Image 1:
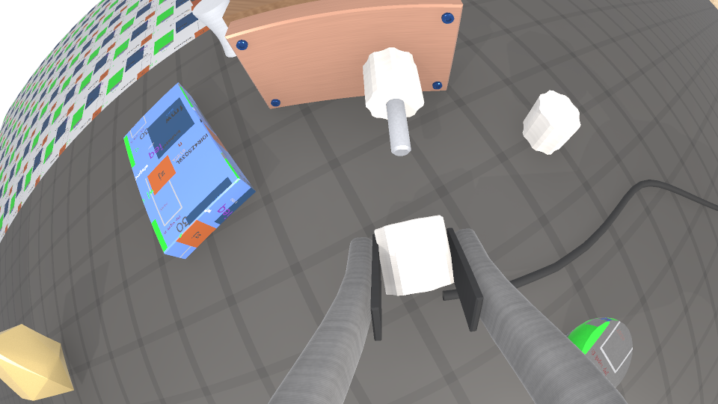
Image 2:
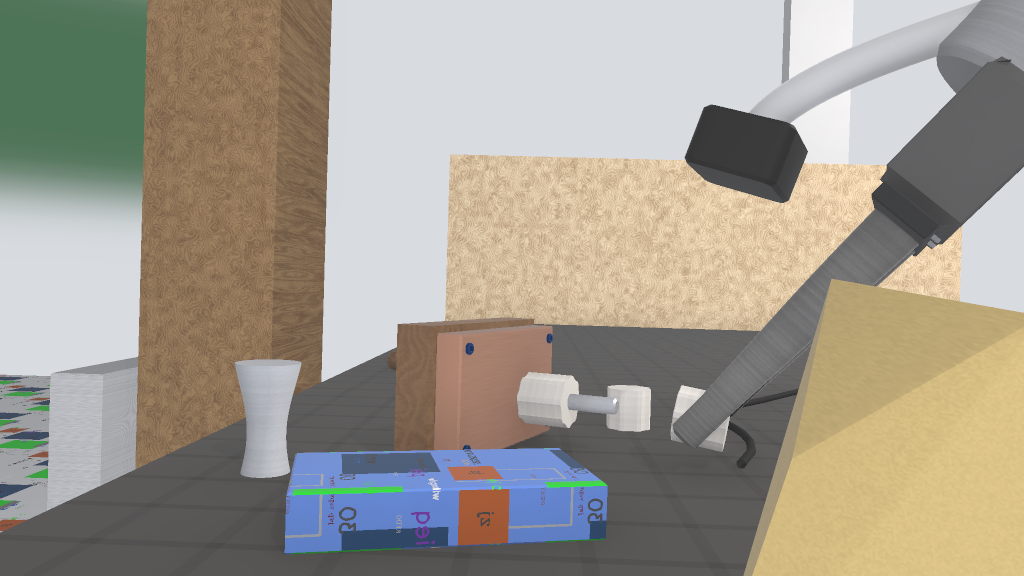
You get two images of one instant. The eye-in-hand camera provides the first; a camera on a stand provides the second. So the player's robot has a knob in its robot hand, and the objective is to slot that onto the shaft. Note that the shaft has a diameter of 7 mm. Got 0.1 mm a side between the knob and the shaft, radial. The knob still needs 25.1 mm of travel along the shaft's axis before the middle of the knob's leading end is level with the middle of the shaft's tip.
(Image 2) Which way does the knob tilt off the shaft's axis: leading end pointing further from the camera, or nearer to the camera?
Nearer
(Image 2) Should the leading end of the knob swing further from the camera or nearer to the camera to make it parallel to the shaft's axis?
Further
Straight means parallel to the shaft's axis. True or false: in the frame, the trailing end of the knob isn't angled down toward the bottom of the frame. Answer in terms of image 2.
False
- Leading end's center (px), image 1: (408, 223)
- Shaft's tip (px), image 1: (401, 152)
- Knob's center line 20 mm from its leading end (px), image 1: (420, 284)
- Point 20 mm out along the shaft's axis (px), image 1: (407, 207)
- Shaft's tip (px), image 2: (617, 406)
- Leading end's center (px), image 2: (676, 412)
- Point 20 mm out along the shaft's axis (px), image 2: (663, 411)
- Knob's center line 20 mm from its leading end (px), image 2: (726, 423)
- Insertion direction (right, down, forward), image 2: [-0.90, -0.03, 0.44]
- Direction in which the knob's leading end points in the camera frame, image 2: [-0.93, -0.17, 0.32]
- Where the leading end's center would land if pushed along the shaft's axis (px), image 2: (617, 406)
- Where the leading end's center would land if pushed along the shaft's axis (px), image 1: (401, 152)
